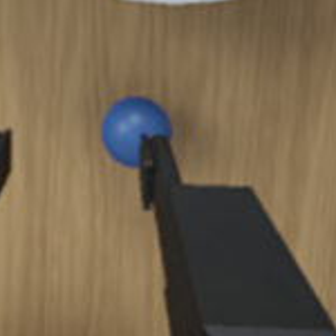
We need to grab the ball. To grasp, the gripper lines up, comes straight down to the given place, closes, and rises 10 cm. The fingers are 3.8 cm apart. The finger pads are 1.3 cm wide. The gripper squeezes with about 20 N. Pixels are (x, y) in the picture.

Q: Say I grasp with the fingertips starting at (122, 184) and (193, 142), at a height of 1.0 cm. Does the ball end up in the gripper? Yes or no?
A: No
